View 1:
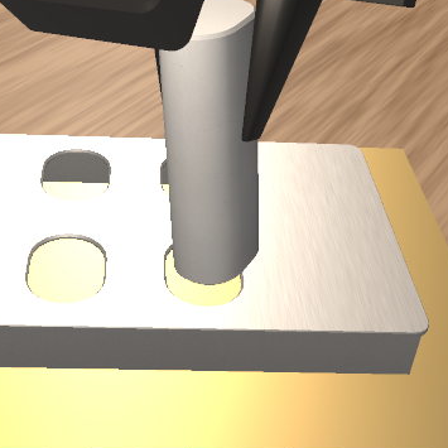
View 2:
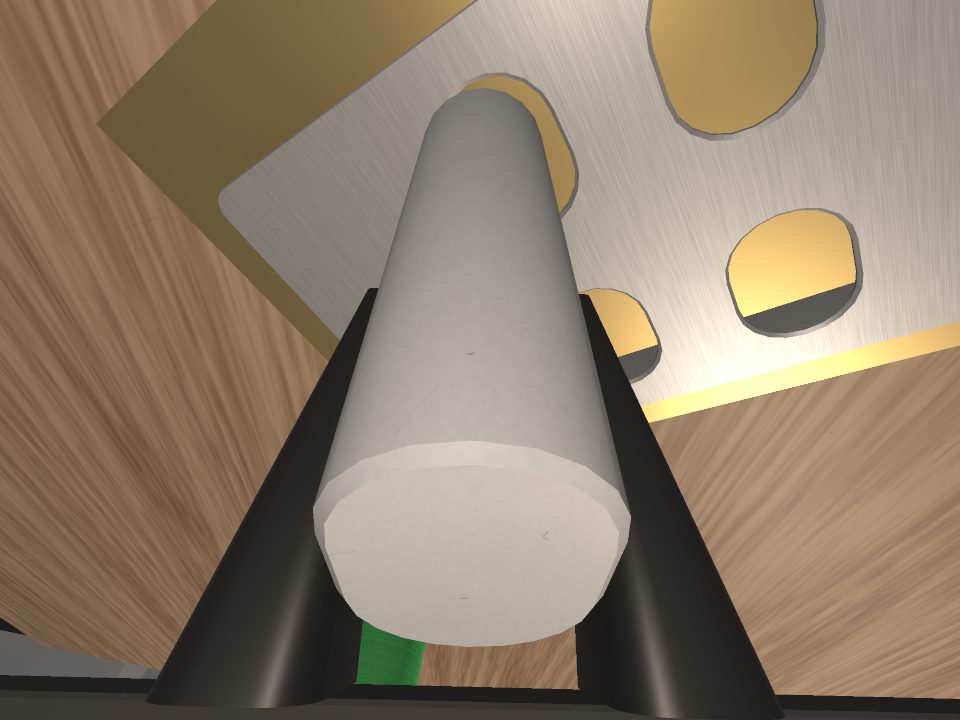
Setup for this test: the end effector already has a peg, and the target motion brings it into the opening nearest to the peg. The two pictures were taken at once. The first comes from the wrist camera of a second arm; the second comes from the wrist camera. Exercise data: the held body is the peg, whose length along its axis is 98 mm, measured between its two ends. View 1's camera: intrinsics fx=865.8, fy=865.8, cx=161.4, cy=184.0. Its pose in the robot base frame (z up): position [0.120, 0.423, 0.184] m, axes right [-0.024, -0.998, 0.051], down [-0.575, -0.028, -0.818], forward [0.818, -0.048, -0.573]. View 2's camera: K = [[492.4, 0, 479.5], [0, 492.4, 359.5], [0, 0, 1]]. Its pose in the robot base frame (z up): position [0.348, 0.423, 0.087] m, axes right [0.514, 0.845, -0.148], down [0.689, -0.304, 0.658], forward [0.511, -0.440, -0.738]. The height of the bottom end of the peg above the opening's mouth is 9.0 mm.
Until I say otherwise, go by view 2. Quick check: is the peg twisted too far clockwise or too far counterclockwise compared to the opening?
clockwise
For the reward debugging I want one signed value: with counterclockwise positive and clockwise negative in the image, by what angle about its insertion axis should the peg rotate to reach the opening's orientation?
33°
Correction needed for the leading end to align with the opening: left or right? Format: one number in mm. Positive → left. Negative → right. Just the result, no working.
-5.1
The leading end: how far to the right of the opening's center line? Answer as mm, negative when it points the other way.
-5.1
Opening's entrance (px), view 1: [203, 269]
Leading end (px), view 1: [216, 257]
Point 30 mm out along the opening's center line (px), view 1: [209, 209]
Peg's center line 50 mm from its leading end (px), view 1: [212, 144]
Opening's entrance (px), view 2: [507, 162]
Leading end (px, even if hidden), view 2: [482, 174]
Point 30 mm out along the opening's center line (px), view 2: [492, 214]
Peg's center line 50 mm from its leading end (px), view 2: [478, 290]
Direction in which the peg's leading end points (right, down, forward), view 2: [0.01, -0.67, 0.74]
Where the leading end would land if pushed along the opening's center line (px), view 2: [487, 161]
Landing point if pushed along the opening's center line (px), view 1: [214, 274]
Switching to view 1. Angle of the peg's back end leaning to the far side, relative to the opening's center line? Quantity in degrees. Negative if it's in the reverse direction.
3
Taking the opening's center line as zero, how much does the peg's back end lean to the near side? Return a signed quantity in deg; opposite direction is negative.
-3
